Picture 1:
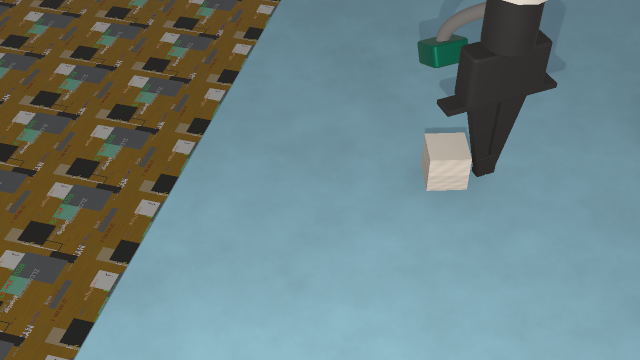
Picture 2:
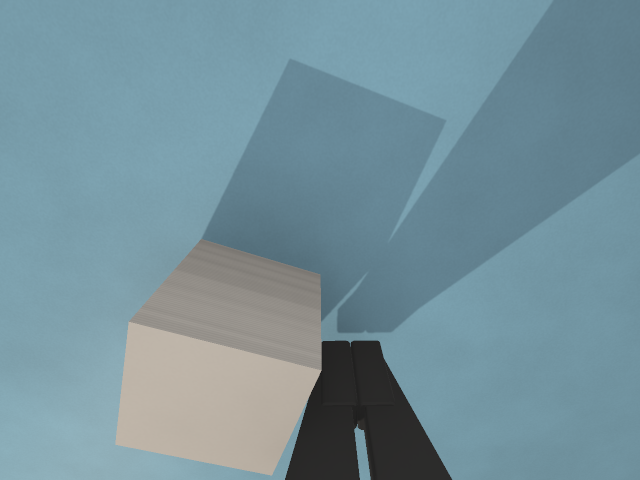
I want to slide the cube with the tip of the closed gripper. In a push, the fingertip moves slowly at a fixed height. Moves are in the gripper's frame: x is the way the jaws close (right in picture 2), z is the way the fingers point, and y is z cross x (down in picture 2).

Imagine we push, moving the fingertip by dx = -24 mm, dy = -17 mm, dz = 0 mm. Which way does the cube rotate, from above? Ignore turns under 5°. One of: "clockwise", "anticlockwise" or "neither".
anticlockwise

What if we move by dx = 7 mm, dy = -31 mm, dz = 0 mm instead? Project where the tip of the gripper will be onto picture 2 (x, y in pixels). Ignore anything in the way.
(372, 276)

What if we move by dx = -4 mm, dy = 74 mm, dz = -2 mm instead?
(336, 479)

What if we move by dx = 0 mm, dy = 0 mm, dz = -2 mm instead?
(350, 355)
